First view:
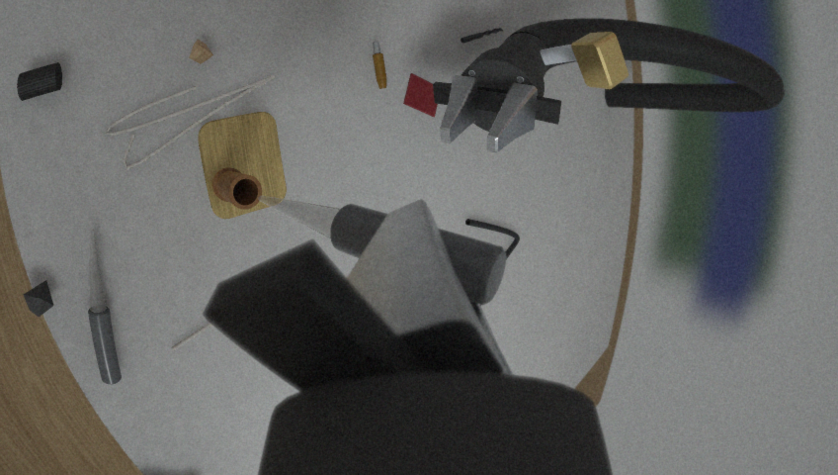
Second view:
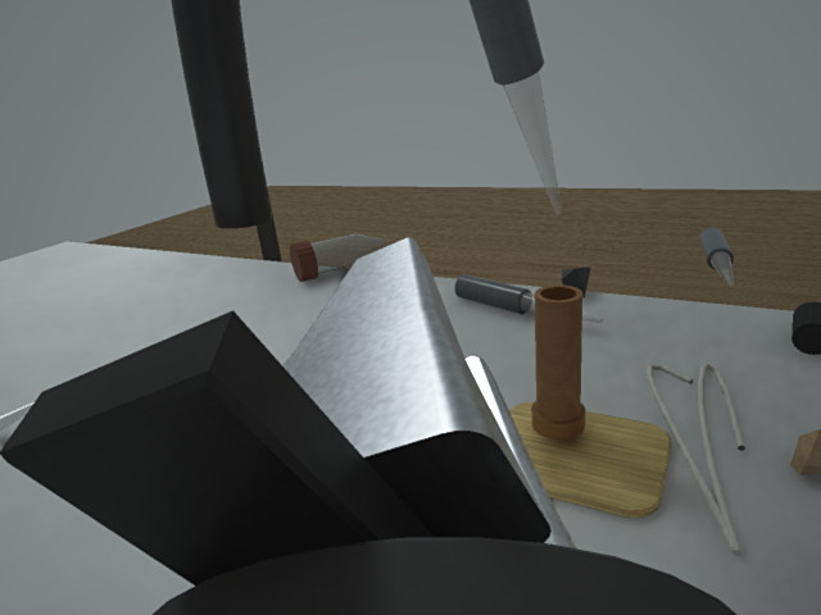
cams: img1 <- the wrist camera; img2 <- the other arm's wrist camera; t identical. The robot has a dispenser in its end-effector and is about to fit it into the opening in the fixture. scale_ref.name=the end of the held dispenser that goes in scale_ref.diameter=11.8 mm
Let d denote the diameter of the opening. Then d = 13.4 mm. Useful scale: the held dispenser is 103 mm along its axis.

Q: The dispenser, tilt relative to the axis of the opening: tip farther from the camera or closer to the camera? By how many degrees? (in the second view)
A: 15 deg farther
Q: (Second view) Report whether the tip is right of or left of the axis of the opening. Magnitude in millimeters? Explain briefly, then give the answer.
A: Tip at (559, 213), opening at (558, 293)
Gap along the axis ≈ 31.0 mm
Pushed straight in, it lands at (558, 293)
Its miss has a component of 0.5 px right
Scale that way ≈ 2.73 px/mm
Offset = 0.5 / 2.73 = 0.2 mm
So: 0.2 mm right
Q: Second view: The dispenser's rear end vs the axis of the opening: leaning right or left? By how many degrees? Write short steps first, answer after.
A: Tip at (559, 213)
50 mm back along its center line: (520, 76)
If it were straight, that would be at (559, 61)
The difference has a component of 38.3 px left
At about 3.24 px/mm, that's 38.3 / 3.24 = 11.8 mm
Its rear end leans asin(11.8 / 50) = 14° that way, so its tip points right
So: 14 deg left
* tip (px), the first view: (260, 198)
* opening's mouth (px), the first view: (245, 192)
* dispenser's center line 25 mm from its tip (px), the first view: (296, 210)
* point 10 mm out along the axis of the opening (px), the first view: (249, 193)
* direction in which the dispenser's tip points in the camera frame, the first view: [-0.85, -0.26, 0.47]
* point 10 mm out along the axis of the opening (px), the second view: (558, 268)
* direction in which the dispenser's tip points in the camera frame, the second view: [0.38, 0.77, 0.52]
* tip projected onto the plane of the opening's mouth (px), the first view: (245, 191)
